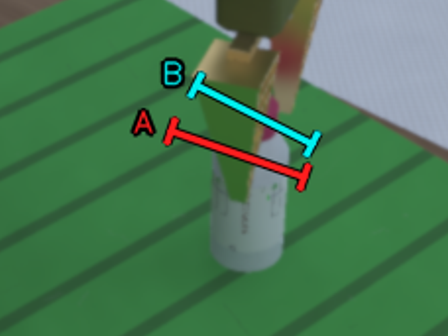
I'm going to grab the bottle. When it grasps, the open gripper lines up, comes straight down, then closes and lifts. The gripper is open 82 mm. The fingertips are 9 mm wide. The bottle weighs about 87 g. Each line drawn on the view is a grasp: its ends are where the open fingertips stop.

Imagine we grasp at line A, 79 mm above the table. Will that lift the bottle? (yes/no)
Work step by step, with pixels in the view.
Open fingertips: (171, 131) and (304, 177)
Way in: clear.
The fingers overlap it by 23 mm from their tips.
They meet a corner or a slope.
That's too steep for friction to hold.
Answer: no
